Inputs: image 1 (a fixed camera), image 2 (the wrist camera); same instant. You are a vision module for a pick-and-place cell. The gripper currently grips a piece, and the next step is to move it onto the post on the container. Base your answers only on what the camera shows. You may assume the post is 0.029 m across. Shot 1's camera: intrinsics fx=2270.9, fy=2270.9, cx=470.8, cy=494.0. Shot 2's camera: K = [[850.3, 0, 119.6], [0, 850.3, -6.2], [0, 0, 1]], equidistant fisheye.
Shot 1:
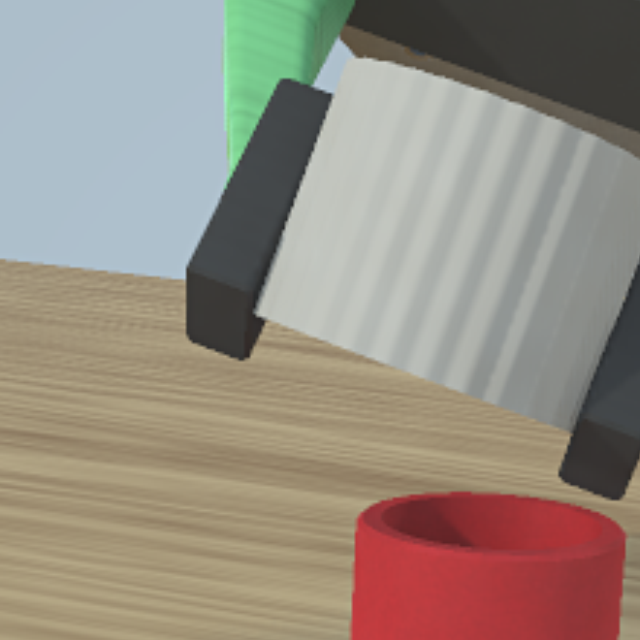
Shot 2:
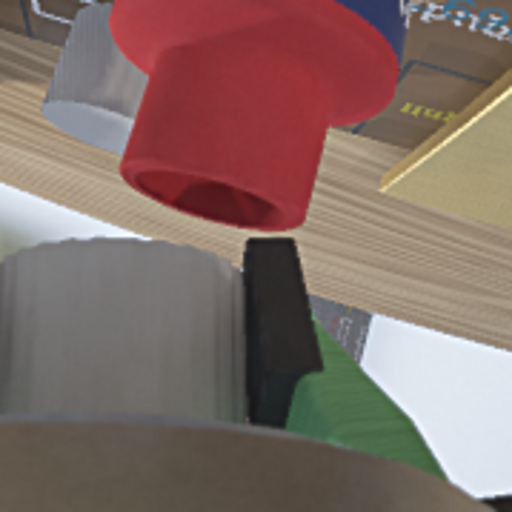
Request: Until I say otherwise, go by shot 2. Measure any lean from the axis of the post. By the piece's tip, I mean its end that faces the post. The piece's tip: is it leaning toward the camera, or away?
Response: away
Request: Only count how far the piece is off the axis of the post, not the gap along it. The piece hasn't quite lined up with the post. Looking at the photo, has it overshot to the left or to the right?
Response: It has overshot to the left.
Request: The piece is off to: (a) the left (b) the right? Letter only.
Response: a
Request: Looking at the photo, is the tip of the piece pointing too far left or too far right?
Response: It's pointing too far left.
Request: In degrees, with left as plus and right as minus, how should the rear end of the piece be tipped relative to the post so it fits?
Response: +16°
